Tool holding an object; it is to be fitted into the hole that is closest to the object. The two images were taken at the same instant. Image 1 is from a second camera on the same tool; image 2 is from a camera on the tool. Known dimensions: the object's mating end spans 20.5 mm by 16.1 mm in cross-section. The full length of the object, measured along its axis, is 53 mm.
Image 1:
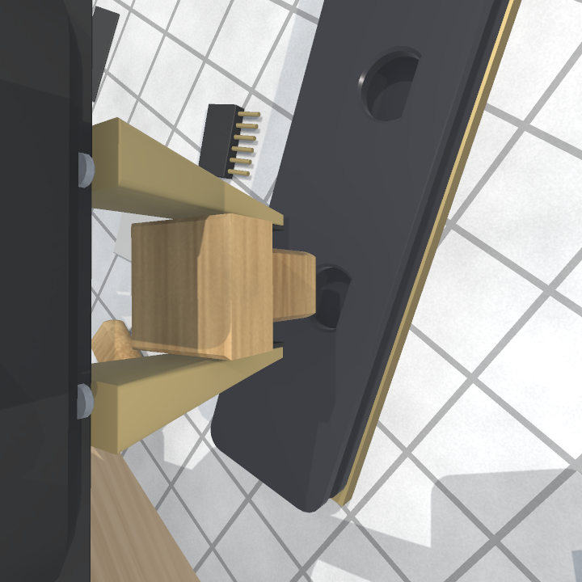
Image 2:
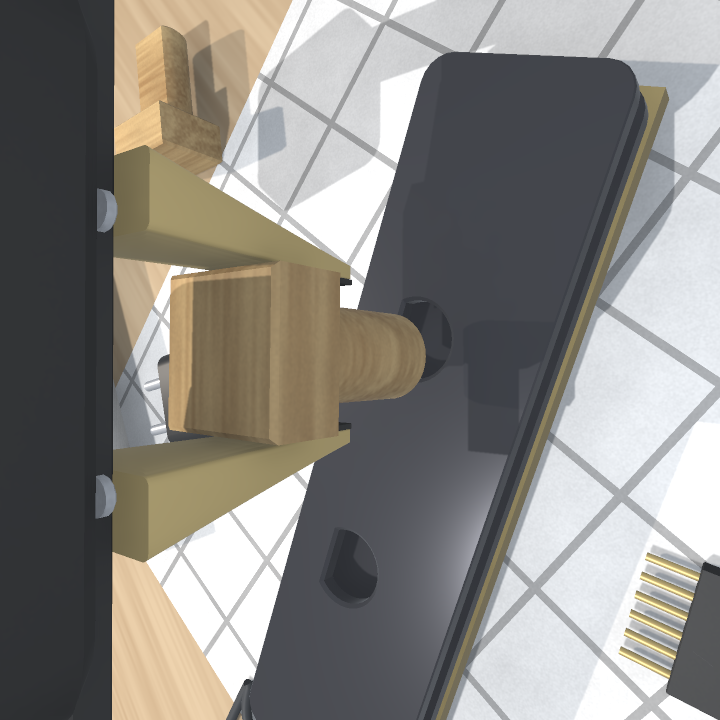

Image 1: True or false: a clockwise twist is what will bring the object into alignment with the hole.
True
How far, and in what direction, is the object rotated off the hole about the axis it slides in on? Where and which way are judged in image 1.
19 degrees counterclockwise
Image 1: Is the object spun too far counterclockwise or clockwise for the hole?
Counterclockwise
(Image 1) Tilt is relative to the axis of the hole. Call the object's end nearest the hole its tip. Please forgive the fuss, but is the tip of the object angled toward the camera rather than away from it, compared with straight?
No
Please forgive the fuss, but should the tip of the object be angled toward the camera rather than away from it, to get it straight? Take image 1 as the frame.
Yes
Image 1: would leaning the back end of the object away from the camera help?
yes
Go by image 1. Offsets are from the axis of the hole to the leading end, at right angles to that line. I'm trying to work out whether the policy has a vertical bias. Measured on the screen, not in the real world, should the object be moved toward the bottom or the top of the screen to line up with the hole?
Bottom
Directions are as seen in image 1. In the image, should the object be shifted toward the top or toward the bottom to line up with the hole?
Toward the bottom
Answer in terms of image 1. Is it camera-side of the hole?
No.
